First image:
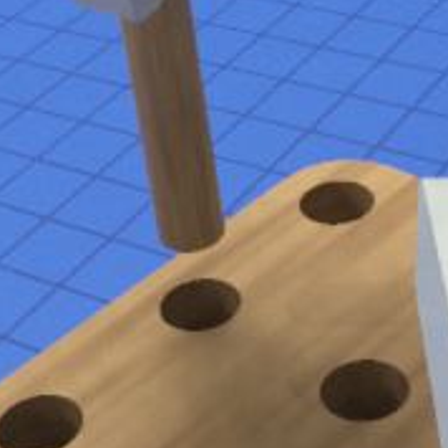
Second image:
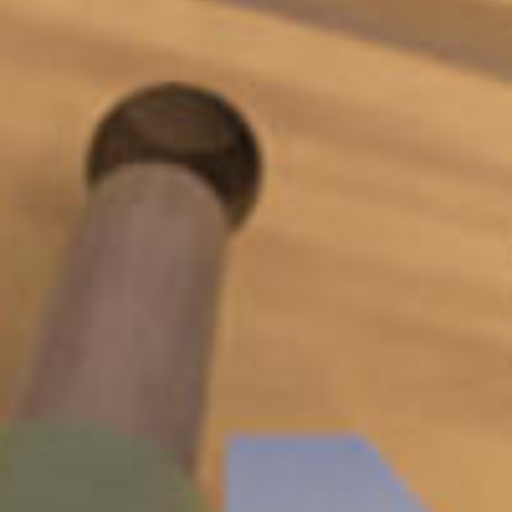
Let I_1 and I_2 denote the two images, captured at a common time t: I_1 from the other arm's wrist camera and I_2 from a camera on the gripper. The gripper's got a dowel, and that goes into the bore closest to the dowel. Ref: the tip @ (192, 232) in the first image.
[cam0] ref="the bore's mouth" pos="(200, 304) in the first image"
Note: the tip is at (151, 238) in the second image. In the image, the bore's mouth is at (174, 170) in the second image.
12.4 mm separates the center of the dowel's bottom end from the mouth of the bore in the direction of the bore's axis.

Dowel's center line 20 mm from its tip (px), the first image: (169, 99)
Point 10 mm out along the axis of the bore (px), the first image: (190, 242)
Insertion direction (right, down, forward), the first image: [0.11, 0.88, 0.46]
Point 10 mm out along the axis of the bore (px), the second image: (165, 212)
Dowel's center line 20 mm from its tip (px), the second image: (122, 350)
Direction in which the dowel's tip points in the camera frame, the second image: [0.02, -0.24, 0.97]
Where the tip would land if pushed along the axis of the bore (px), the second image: (163, 184)
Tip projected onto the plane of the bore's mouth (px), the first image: (203, 308)

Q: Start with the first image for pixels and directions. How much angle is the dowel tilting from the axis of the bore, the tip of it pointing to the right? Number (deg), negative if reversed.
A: 0.7

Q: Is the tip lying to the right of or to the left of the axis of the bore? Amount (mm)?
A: 0.3 mm right

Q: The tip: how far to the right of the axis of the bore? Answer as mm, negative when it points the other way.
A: 0.3

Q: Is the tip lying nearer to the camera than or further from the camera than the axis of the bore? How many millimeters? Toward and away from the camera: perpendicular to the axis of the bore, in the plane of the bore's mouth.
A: 1.0 mm nearer

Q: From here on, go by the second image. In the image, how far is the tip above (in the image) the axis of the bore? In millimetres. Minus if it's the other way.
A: -0.9
